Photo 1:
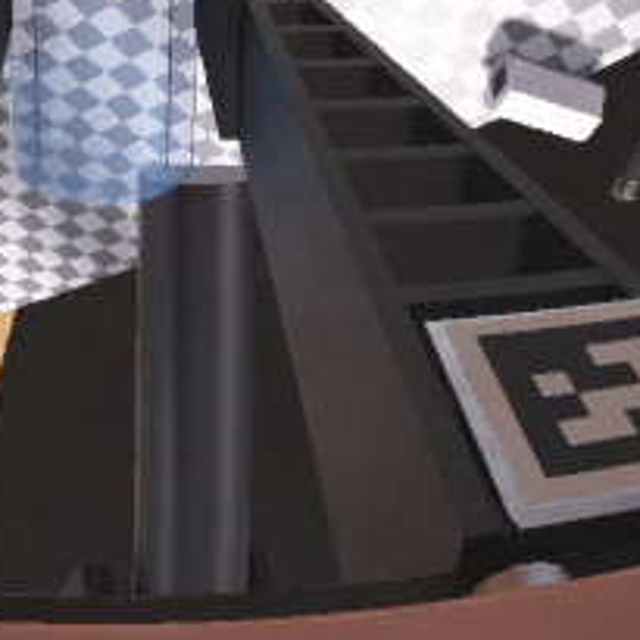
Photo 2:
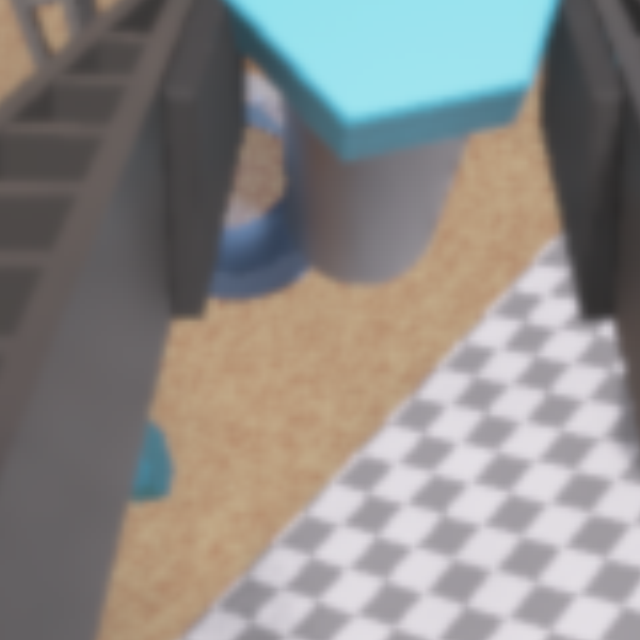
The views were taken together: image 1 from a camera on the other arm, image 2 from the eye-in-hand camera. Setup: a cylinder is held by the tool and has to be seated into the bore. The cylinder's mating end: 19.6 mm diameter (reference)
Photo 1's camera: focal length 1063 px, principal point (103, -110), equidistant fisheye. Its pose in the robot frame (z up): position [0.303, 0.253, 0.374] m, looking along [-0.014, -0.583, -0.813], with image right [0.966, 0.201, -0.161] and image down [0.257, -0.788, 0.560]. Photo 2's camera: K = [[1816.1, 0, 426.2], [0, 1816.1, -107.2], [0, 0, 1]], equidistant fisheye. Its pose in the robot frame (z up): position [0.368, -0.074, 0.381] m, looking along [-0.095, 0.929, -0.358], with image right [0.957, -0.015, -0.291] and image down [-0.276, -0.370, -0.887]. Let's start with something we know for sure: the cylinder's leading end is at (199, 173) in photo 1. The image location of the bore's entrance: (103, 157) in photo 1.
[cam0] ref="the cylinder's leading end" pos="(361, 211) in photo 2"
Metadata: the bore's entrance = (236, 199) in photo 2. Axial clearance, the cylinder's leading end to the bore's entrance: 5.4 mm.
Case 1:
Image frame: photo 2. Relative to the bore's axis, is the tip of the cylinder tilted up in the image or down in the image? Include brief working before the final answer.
Tip at (361, 211)
50 mm back along its center line: (376, 114)
If it were straight, that would be at (419, 291)
The difference has a component of 173.2 px up in the image
At about 9.58 px/mm, that's 173.2 / 9.58 = 18.1 mm
Its tail end leans asin(18.1 / 50) = 21° that way, so its tip points down in the image
Answer: down
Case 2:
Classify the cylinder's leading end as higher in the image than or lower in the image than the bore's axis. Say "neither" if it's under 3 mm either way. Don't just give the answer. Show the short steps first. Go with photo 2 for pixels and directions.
Tip at (361, 211), bore at (236, 199)
Gap along the axis ≈ 5.4 mm
Pushed straight in, it lands at (356, 205)
Its miss has a component of 7.8 px down in the image
Scale that way ≈ 7.46 px/mm
Offset = 7.8 / 7.46 = 1.0 mm
Answer: neither
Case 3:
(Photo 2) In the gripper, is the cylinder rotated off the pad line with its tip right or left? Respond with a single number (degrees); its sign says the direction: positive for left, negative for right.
3
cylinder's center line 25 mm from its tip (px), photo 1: (197, 322)
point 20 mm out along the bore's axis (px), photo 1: (103, 263)
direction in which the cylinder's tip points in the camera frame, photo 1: [0.00, -0.99, 0.10]
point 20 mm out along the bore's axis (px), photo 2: (245, 225)
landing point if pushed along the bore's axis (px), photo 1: (201, 143)
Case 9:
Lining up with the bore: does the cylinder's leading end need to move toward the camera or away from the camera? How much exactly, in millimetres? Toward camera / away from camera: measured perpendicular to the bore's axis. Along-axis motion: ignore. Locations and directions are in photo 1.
toward, 5.0 mm
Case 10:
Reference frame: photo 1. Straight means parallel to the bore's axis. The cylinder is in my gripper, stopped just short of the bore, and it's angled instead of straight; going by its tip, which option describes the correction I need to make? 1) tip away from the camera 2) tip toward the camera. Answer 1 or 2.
2
